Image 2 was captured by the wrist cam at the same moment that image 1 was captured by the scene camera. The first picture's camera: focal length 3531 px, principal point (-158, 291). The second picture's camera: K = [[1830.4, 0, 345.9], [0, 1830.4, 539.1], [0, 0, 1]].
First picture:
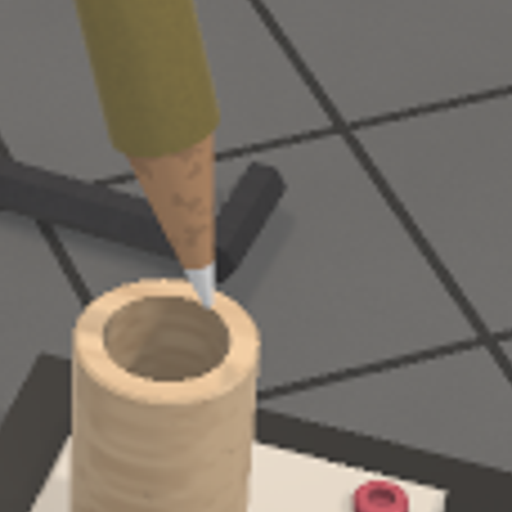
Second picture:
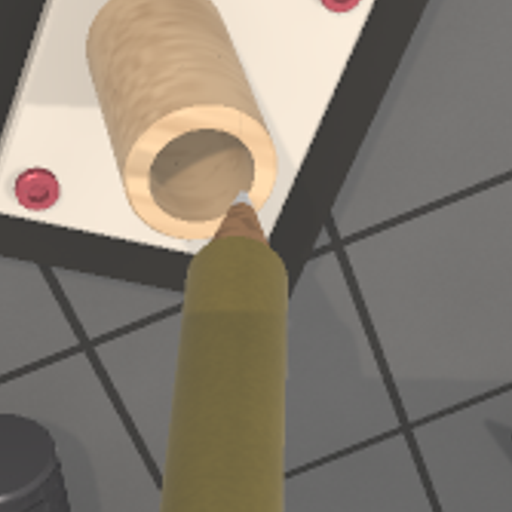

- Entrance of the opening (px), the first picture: (166, 338)
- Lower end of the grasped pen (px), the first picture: (208, 304)
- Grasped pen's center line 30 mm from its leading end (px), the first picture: (141, 35)
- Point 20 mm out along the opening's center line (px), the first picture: (174, 176)
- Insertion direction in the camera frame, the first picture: [0.03, 0.75, 0.66]
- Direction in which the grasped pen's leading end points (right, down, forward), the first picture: [0.26, 0.81, 0.53]
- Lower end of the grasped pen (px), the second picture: (243, 195)
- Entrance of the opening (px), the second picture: (202, 176)
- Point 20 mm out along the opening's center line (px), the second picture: (238, 280)
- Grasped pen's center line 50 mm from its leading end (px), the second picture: (226, 440)
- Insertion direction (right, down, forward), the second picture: [-0.24, -0.68, 0.69]
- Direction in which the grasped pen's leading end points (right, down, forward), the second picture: [-0.01, -0.59, 0.81]
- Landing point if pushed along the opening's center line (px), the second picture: (235, 173)
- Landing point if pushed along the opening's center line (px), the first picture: (206, 338)

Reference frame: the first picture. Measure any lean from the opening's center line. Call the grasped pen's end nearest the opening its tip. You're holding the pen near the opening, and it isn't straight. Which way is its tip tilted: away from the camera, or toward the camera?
toward

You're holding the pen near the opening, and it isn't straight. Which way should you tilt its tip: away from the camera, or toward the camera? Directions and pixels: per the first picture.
away

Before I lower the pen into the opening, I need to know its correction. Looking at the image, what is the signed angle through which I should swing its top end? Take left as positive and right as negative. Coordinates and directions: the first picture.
-14°

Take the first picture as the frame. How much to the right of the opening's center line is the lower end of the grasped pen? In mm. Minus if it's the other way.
4

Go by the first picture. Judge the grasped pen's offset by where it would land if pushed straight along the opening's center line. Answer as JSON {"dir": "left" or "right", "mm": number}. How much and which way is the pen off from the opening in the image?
{"dir": "right", "mm": 4}

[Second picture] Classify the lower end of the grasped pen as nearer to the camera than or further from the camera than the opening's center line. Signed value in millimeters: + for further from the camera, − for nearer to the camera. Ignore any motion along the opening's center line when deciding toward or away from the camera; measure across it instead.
1

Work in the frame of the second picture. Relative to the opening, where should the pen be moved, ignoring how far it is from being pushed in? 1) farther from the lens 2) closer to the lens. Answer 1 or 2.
2

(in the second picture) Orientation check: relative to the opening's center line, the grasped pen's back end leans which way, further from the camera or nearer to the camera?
Nearer

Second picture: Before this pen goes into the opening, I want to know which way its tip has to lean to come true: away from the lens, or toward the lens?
Toward the lens

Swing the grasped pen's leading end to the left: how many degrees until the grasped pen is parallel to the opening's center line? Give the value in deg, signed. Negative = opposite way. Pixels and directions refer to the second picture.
11

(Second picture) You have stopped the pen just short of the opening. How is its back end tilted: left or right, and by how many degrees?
Left, 11°
